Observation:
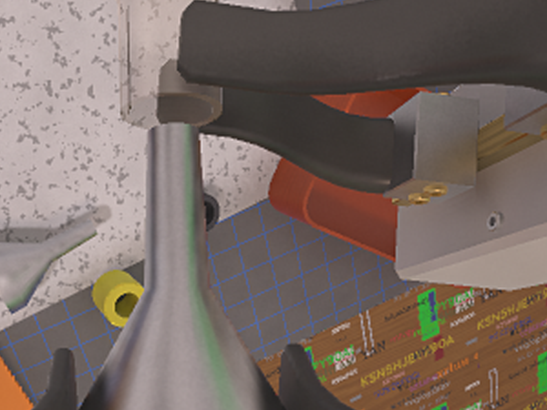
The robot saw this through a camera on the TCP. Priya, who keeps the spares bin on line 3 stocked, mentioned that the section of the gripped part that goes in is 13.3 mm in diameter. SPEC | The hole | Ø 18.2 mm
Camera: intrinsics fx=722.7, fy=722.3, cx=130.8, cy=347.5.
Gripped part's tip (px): (173, 132)
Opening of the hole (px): (171, 112)
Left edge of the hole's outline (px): (129, 114)
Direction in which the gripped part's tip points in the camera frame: [-0.02, -1.00, 0.05]
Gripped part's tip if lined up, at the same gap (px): (172, 145)
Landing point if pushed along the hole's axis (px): (172, 97)
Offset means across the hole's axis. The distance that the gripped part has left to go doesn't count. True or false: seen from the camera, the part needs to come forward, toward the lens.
False
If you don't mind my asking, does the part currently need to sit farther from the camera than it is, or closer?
farther
